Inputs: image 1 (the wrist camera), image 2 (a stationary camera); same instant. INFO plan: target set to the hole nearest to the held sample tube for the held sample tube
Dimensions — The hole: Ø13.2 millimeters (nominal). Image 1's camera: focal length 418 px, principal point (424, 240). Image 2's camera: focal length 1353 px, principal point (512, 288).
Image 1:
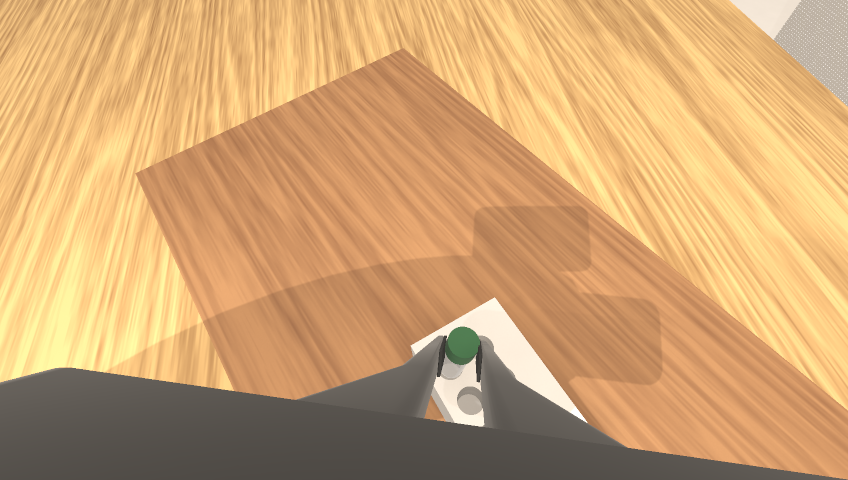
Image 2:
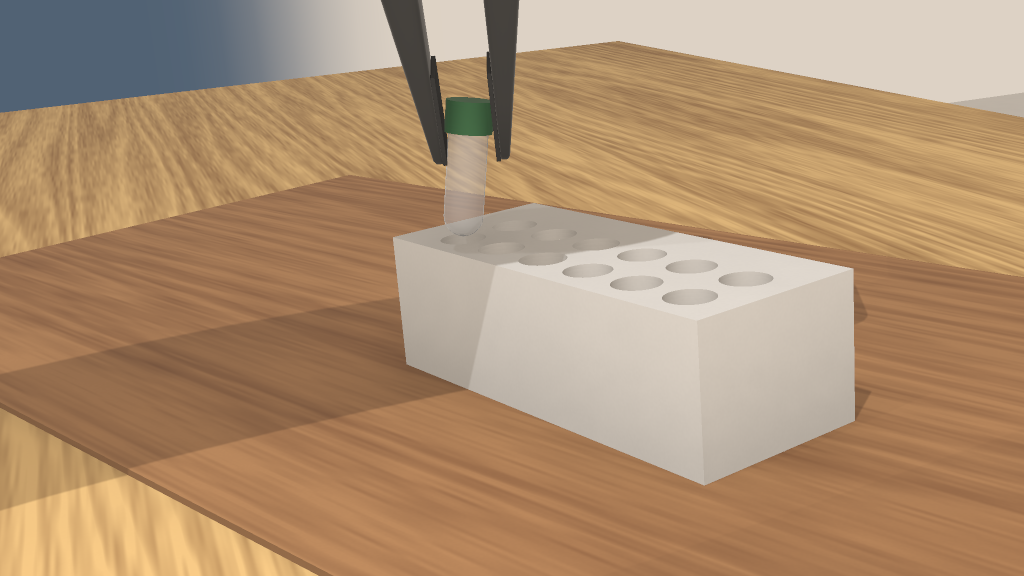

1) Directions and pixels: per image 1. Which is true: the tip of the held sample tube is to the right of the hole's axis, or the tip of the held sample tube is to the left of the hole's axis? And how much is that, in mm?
0.1 mm left

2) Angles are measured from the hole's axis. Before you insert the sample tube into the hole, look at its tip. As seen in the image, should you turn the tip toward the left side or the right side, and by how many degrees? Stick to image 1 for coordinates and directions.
The right side, 8 degrees

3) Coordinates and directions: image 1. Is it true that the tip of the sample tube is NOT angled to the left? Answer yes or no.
no

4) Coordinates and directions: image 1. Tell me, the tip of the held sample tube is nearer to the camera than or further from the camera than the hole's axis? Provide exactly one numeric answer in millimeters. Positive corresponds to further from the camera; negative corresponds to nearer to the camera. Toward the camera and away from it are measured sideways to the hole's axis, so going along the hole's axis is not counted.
-1.6

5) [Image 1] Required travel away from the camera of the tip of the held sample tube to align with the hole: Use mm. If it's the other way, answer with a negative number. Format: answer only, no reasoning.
1.6

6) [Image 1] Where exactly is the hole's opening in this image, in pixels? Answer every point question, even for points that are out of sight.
(449, 366)

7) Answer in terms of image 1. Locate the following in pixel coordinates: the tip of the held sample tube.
(449, 369)

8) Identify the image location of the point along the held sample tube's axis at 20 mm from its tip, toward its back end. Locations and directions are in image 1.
(456, 356)

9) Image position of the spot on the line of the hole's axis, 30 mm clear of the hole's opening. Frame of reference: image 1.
(450, 347)

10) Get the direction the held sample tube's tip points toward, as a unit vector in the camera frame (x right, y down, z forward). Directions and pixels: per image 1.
[-0.10, 0.55, 0.83]

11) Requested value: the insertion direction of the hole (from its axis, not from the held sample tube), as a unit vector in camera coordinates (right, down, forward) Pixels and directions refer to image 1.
[0.04, 0.54, 0.84]

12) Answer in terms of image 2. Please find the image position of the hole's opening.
(463, 238)

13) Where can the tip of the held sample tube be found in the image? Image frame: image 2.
(462, 235)

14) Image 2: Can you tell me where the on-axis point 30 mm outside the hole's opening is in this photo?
(453, 136)

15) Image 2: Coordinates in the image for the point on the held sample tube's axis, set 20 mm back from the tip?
(466, 166)

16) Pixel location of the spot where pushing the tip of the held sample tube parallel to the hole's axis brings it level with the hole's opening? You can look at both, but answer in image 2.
(462, 240)

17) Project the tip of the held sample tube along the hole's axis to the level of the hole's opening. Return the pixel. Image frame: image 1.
(449, 369)

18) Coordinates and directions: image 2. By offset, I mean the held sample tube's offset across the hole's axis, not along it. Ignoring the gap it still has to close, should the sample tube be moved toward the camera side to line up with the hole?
No

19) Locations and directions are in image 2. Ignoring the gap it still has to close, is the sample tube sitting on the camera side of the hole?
Yes
